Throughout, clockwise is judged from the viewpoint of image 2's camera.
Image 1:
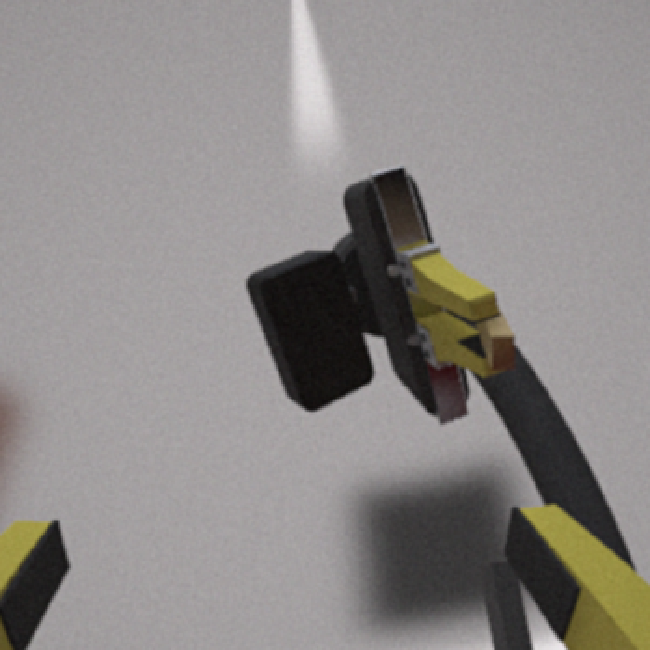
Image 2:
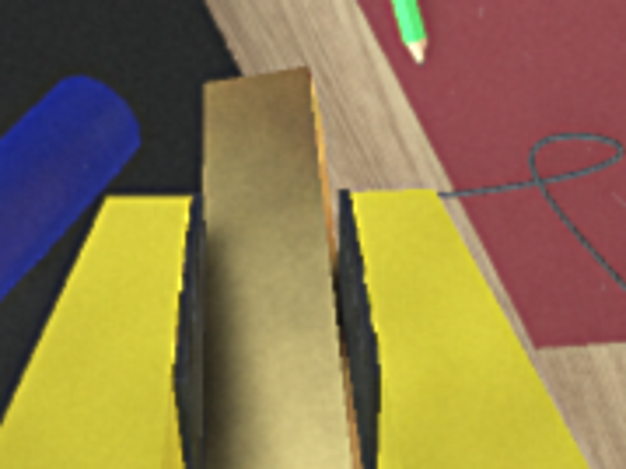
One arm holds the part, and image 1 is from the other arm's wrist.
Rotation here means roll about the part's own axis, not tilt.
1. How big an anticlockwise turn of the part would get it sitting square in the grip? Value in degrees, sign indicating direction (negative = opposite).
-10.6
